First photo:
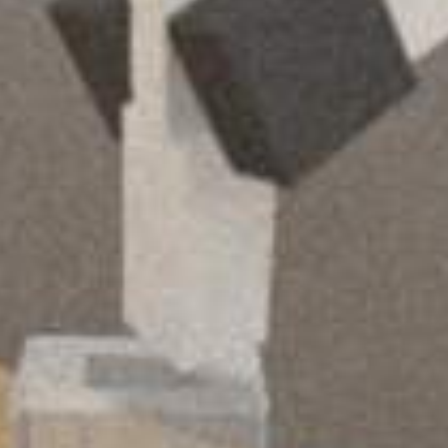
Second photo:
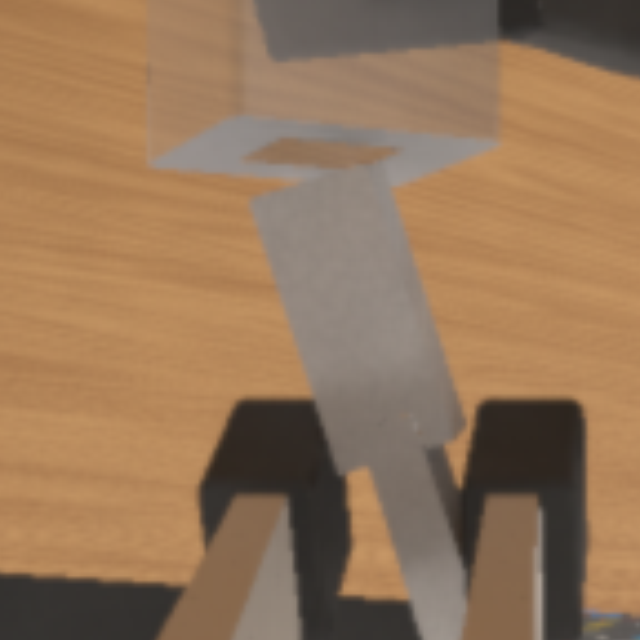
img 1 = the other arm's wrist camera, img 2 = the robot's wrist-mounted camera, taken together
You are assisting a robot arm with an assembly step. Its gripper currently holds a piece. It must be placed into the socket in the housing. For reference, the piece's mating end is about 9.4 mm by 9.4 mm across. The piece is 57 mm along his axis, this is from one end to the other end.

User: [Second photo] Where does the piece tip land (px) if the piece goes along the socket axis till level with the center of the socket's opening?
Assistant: (317, 141)
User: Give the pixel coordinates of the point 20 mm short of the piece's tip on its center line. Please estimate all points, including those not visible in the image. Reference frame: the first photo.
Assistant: (200, 137)
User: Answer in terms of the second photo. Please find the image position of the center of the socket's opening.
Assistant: (321, 154)
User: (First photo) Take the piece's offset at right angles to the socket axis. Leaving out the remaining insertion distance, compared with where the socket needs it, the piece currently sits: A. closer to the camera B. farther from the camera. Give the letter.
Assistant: B
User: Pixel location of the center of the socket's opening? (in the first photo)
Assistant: (140, 372)
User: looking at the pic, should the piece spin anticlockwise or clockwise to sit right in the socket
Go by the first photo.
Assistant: clockwise
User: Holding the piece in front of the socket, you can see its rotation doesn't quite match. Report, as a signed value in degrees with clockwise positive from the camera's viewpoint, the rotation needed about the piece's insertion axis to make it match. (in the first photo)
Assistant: +33 degrees
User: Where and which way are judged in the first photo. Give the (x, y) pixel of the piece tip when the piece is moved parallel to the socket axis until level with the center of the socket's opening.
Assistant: (194, 365)
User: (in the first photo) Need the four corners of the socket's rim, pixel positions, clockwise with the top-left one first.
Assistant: (86, 355), (195, 356), (198, 390), (81, 389)
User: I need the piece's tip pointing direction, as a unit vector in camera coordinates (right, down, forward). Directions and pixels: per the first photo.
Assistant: [-0.01, 0.79, 0.62]
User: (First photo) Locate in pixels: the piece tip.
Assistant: (194, 332)
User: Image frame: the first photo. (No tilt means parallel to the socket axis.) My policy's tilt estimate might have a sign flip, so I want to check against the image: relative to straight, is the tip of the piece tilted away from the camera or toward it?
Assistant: The tip is tilted away from the camera.
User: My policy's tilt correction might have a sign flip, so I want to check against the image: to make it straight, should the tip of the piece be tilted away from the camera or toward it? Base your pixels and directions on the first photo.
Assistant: The tip should be tilted toward the camera.
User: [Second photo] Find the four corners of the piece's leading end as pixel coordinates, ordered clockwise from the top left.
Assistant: (251, 197), (362, 163), (380, 164), (274, 197)
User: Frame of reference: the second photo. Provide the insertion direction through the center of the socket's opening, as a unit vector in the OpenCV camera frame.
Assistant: [-0.02, -1.00, 0.03]
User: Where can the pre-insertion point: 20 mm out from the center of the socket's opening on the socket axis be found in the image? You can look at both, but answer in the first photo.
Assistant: (142, 152)
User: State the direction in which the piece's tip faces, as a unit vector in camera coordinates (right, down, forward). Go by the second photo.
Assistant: [-0.29, -0.95, -0.14]
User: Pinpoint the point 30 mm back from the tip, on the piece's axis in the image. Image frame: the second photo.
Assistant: (436, 544)
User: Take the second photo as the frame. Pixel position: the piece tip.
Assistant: (317, 180)
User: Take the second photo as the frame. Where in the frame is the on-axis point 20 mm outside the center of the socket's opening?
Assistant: (324, 402)
